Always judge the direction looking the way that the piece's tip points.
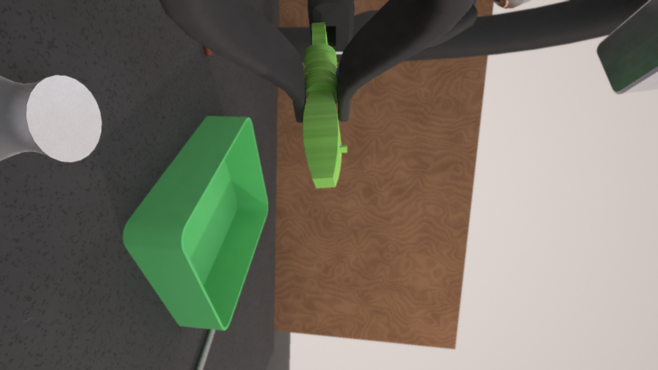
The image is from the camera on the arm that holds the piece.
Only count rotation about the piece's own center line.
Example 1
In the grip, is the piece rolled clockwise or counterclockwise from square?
counterclockwise

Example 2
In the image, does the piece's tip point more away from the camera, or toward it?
away
